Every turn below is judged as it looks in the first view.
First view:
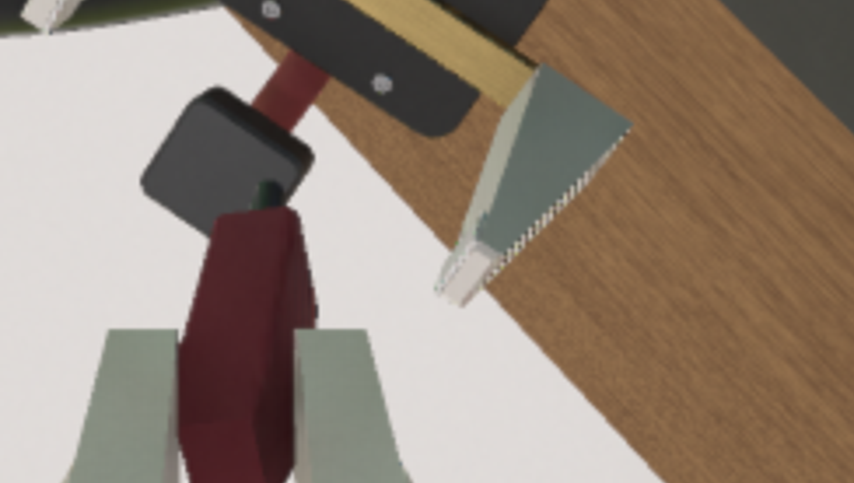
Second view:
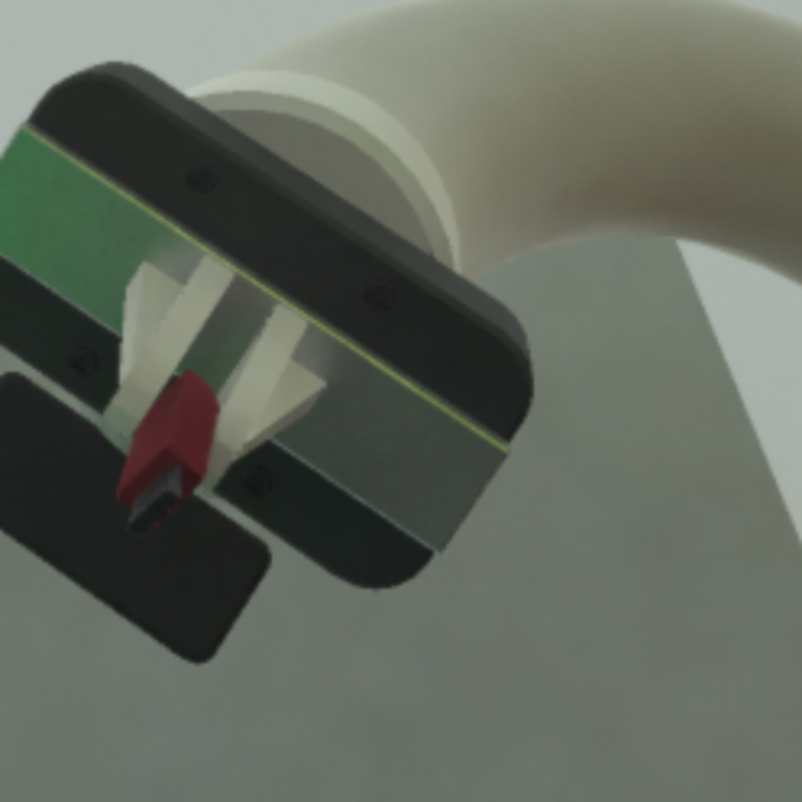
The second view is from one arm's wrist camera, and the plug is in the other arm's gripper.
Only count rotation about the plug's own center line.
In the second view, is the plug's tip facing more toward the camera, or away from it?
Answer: Toward
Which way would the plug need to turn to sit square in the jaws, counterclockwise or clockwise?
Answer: Clockwise
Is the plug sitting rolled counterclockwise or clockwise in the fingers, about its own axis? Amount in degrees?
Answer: 11 deg counterclockwise
